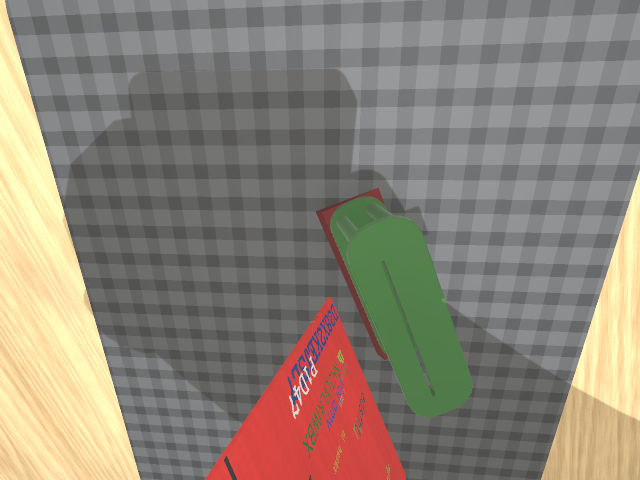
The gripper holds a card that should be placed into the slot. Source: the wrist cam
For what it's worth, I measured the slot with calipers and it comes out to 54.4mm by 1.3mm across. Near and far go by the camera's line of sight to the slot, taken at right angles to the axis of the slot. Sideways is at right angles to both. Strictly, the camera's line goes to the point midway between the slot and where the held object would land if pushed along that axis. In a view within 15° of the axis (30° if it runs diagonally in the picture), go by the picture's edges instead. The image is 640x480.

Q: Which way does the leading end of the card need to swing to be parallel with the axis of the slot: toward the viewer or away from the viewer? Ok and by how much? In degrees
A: 16° toward
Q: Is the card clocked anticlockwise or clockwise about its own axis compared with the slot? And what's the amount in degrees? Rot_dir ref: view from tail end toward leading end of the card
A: 1° anticlockwise
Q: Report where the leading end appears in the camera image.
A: (367, 386)
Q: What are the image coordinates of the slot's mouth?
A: (410, 333)
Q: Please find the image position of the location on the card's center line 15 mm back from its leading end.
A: (360, 422)
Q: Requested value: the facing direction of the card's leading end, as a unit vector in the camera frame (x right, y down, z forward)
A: [0.24, -0.14, 0.96]
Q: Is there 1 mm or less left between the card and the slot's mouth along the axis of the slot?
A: No
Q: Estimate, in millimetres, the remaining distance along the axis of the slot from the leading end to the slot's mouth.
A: 15.6 mm
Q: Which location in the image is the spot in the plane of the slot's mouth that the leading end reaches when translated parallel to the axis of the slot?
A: (355, 352)
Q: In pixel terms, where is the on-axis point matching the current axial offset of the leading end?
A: (430, 364)
